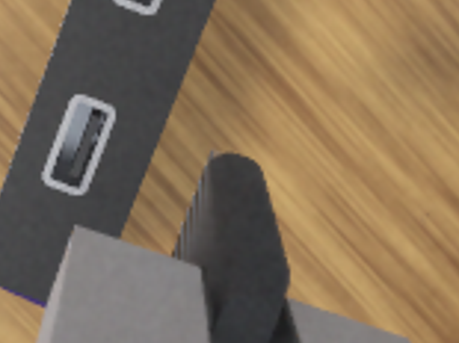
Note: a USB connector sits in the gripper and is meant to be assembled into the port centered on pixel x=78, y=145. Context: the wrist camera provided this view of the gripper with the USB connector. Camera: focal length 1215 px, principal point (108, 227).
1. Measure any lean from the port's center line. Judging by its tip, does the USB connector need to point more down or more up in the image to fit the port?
down

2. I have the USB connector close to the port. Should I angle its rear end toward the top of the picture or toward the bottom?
Top

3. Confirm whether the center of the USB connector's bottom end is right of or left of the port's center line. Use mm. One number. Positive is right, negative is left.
18.3

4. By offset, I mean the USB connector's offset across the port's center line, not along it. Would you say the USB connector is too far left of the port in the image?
No

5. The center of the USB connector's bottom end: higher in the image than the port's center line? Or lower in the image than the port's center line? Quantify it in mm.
lower, 2.1 mm

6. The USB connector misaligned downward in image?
Yes

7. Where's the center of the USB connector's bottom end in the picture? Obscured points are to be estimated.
(211, 195)

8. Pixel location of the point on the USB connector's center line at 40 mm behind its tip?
(225, 315)

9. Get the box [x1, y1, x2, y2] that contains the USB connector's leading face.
[179, 148, 244, 242]

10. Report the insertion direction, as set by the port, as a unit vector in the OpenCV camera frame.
[0.03, -0.28, 0.96]

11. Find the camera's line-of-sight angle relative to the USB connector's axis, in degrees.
17°

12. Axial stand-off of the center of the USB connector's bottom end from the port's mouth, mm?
Can't tell exactly when looking along the axis: roughly 11 to 29 mm. A side view would help.

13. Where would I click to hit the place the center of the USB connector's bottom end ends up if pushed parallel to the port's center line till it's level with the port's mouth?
(204, 160)
